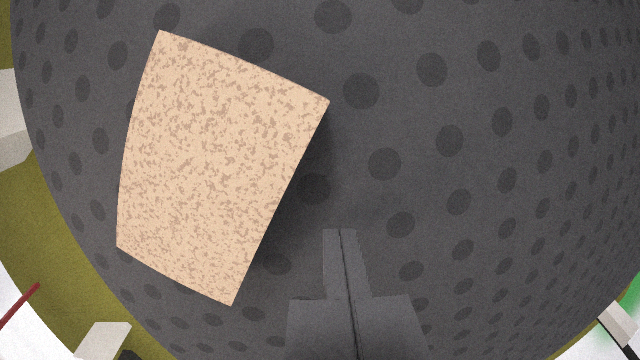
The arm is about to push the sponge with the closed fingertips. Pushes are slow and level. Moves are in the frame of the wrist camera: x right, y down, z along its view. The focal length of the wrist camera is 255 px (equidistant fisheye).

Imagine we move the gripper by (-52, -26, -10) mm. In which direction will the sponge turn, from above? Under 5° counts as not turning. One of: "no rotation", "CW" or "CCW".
no rotation

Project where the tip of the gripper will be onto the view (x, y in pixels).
(220, 183)

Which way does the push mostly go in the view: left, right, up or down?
left

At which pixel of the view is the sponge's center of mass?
(202, 178)

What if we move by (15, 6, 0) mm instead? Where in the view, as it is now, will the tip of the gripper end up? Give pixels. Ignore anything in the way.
(369, 250)

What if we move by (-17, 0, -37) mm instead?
(294, 263)
